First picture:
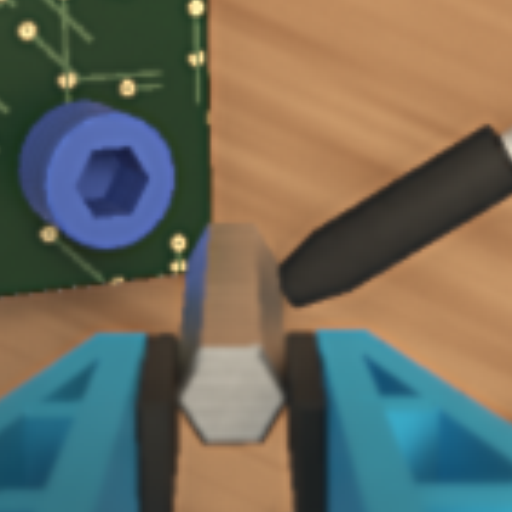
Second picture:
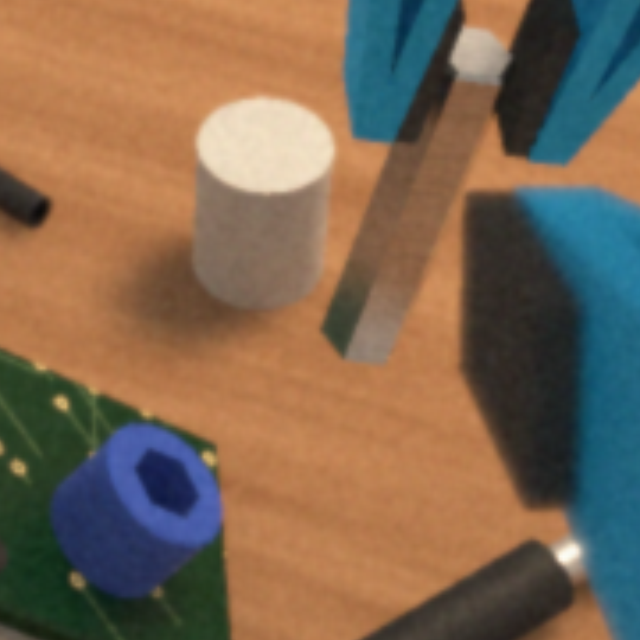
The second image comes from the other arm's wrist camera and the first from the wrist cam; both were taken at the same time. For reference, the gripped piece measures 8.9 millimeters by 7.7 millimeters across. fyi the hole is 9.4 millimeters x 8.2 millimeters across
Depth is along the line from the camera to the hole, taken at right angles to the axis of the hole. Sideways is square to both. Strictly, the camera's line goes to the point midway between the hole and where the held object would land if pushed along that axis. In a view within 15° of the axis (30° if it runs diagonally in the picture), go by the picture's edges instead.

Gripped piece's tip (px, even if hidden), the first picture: (232, 259)
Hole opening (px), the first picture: (112, 182)
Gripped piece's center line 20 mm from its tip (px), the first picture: (232, 316)
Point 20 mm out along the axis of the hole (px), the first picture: (175, 216)
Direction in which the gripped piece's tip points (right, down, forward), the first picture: [0.01, -0.23, 0.97]
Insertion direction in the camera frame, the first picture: [-0.39, -0.21, 0.90]
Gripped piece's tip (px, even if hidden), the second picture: (358, 338)
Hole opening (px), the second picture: (167, 482)
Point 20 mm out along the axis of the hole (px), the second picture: (276, 385)
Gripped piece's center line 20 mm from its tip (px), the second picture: (411, 207)
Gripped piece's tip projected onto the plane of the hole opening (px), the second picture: (176, 500)
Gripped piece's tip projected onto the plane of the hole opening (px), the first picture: (121, 198)
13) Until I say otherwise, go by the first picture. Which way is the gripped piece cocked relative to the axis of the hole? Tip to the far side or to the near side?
Far side
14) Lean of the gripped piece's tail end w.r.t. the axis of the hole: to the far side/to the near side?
Near side
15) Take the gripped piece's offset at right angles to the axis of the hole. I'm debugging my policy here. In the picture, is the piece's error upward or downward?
Downward
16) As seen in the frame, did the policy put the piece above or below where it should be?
Below
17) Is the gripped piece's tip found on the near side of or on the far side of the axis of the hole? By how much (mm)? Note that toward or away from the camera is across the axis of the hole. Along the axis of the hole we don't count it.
2 mm to the far side
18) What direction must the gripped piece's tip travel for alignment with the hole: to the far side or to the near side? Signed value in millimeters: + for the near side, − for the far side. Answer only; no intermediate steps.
2
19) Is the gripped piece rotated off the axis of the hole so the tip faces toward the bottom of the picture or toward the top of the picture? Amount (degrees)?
12.3 degrees up
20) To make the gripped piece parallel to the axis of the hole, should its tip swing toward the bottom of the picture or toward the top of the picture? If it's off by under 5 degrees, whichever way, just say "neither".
Down
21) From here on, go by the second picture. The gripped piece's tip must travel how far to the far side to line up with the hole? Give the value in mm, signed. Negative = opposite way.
1
